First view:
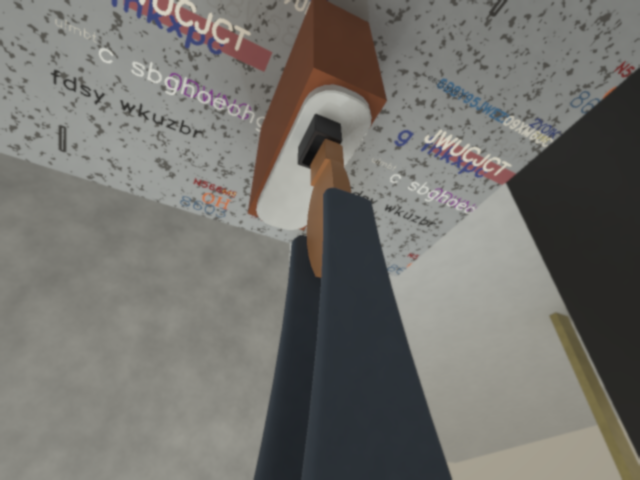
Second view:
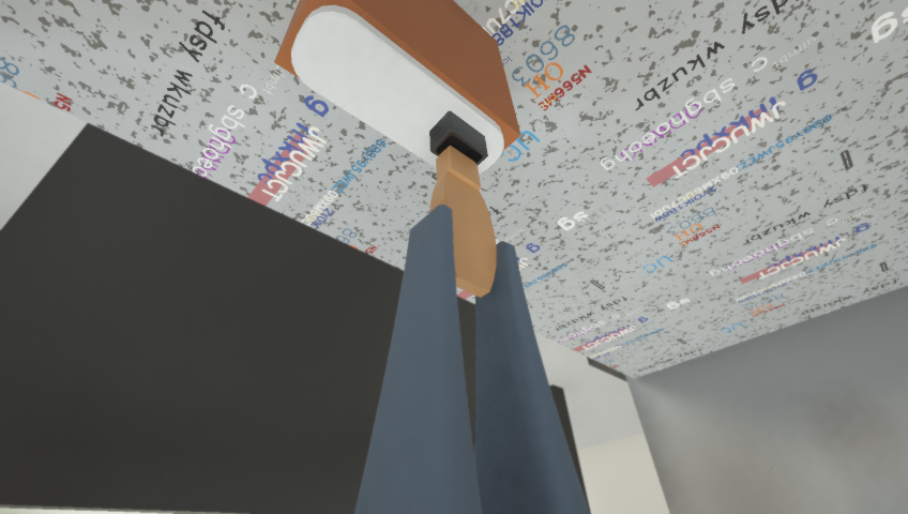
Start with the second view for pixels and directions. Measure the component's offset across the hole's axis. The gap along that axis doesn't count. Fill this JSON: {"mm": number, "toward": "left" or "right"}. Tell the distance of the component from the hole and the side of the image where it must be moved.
{"mm": 1.3, "toward": "right"}
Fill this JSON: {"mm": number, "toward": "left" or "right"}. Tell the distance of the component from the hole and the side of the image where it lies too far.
{"mm": 1.3, "toward": "left"}
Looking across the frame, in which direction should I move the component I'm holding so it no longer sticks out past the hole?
To the right.
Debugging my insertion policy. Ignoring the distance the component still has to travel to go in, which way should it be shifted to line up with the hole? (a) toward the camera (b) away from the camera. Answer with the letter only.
a
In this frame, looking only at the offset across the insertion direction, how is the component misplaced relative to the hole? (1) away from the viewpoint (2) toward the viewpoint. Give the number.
1
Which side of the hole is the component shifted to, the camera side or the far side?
The far side, 2.6 mm.
